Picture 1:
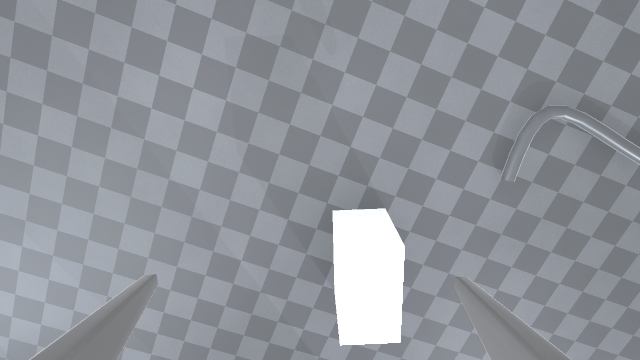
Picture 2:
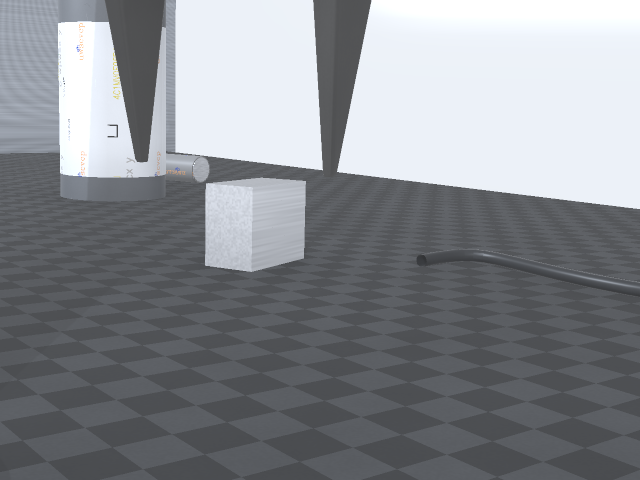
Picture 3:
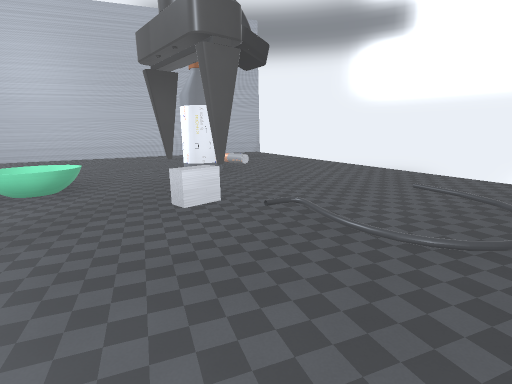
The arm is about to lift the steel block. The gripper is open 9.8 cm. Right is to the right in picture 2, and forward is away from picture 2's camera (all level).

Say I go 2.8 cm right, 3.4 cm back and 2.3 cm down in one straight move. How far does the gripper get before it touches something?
All the way
